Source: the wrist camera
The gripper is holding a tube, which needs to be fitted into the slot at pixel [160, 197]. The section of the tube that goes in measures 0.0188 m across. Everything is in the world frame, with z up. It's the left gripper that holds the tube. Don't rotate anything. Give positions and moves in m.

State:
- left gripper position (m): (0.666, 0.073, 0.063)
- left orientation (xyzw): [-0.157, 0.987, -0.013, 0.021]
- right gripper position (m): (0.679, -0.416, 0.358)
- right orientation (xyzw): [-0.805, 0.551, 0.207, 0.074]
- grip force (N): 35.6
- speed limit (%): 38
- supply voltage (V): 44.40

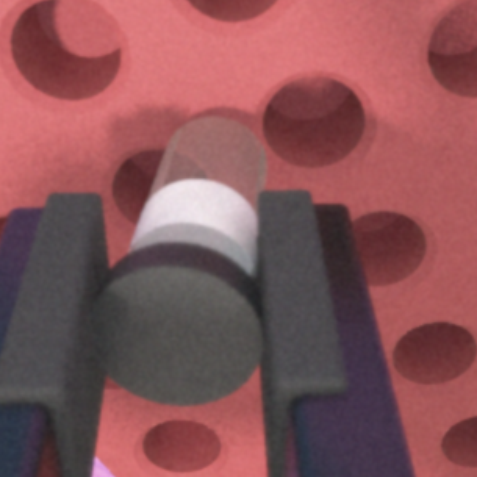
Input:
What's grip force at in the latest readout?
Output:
35.6 N

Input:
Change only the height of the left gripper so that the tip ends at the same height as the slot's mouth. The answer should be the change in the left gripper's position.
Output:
(0.000, 0.000, -0.005)
